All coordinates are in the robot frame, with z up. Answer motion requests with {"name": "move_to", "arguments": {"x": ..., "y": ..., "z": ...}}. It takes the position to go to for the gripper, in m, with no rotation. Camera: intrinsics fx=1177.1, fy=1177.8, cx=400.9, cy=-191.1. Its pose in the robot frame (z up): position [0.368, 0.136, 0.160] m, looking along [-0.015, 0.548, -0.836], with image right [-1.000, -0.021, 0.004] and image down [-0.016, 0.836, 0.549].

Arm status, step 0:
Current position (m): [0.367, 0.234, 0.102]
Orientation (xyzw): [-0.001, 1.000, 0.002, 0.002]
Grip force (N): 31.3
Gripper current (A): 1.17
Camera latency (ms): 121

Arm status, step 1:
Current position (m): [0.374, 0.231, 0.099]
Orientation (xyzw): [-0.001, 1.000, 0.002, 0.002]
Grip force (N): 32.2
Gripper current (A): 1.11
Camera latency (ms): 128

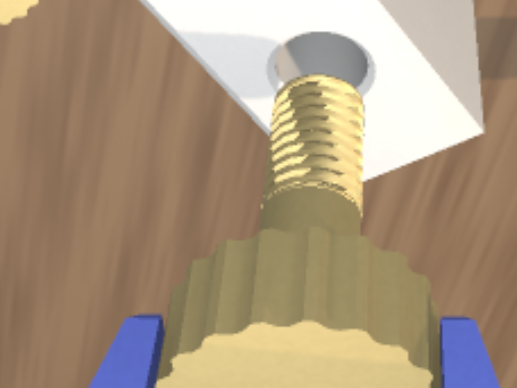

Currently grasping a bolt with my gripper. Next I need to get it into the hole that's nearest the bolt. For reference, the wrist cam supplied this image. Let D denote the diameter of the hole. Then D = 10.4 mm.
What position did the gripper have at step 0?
[0.367, 0.234, 0.102]
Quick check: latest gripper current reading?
1.11 A
